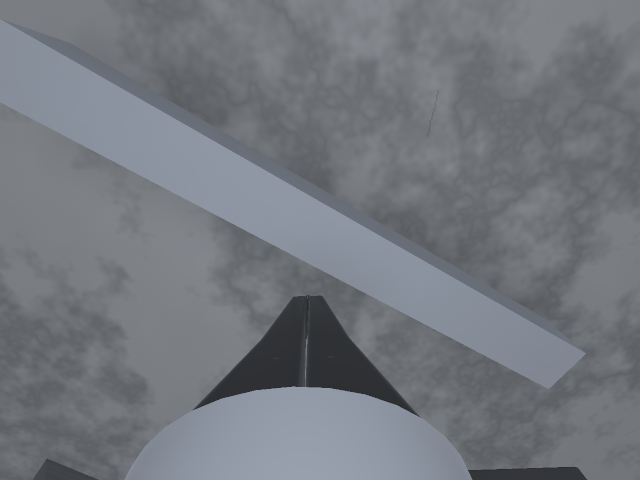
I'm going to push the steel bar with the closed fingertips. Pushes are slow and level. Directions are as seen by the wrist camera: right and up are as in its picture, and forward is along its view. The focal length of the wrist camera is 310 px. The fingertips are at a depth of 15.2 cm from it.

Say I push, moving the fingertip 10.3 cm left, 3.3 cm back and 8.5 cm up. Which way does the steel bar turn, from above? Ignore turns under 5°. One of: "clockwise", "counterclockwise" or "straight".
straight

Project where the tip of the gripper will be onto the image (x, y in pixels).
[36, 97]

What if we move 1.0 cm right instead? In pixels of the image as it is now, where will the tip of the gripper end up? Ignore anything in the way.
[327, 301]

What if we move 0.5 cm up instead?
[308, 292]
